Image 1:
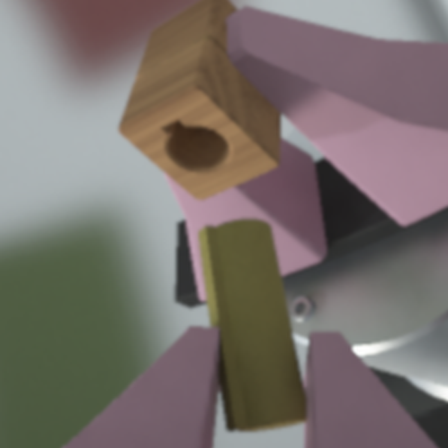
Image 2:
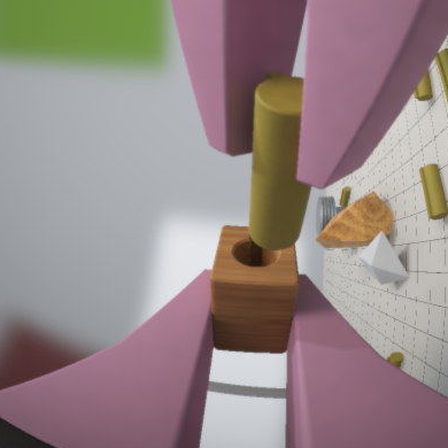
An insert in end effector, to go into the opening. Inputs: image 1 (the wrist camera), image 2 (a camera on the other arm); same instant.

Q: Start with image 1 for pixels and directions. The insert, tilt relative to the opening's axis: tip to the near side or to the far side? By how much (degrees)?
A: 13° to the near side
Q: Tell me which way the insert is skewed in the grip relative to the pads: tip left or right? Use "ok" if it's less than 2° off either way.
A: left
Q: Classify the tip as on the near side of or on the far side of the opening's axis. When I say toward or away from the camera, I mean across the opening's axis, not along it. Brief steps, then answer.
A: Image 1: tip at (239,230), opening at (198,149)
Image 2: tip at (274,230), opening at (256,251)
Let g be the gap along the axis, d the offset away from image 1's camera, and s the offset to the right in image 1
s ≈ 6.5 mm
In image 1 it looks 9.1 mm out along the axis: 0.72 g + 0.69 d - 0.04 s = 9.1
In image 2 it looks 3.5 mm out along the axis: 0.77 g - 0.46 d - 0.45 s = 3.5
Solving: g = 10.1 mm, d = 3.0 mm
Answer: far side
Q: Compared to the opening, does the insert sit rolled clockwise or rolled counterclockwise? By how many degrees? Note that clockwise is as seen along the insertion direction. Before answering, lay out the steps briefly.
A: Across its tip, its midline runs from (205,227) to (271,233)
Matched to the opening, that would run from (215,222) to (261,238)
So it's rolled about 23° counterclockwise
Answer: 23° counterclockwise
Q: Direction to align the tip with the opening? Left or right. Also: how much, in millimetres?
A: 6.5 mm left
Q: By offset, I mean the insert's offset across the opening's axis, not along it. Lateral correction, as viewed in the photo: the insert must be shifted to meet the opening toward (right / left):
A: Left
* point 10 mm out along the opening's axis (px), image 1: (187,207)
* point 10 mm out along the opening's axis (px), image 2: (258,208)
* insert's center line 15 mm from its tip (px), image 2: (284,160)
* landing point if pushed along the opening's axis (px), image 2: (270,275)
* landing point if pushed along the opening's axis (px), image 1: (245,171)
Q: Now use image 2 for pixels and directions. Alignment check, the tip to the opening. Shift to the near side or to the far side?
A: far side
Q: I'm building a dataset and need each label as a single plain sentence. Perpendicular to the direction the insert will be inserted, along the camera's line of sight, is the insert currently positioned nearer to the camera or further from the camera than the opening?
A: It is positioned nearer to the camera.
